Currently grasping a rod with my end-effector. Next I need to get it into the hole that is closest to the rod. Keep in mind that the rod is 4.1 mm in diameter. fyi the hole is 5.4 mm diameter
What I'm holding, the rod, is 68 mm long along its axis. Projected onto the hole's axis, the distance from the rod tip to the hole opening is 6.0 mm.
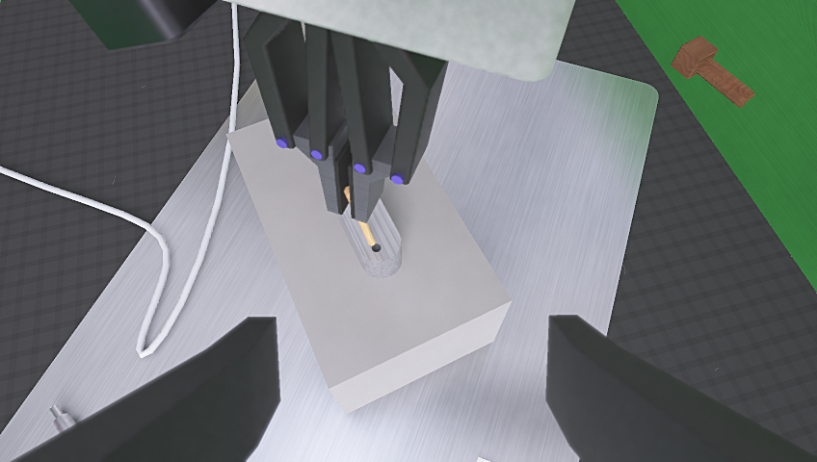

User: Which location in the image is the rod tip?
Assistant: (371, 242)
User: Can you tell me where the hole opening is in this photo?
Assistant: (376, 247)
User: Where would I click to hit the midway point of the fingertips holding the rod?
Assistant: (355, 200)
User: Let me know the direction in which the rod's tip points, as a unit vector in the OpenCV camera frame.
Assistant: [0.08, 0.35, 0.93]
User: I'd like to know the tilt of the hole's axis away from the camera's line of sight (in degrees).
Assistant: 27°
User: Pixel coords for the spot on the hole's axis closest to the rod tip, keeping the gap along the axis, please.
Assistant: (375, 242)
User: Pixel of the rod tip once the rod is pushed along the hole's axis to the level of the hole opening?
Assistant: (372, 247)
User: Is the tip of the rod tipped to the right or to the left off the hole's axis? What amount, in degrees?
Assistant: right, 5°
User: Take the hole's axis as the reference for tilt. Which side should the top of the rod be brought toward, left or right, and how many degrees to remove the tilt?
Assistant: Right, 5°
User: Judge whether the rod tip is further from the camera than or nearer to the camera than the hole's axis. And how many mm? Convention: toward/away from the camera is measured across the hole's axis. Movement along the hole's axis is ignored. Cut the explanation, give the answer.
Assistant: further, 0.8 mm
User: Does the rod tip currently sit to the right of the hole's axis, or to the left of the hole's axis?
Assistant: left
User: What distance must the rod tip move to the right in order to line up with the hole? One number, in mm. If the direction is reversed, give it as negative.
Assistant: 2.0
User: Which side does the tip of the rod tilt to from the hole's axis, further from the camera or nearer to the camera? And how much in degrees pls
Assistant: further, 7°
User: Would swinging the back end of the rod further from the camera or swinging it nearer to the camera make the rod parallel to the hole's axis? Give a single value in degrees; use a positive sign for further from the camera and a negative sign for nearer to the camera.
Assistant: 7
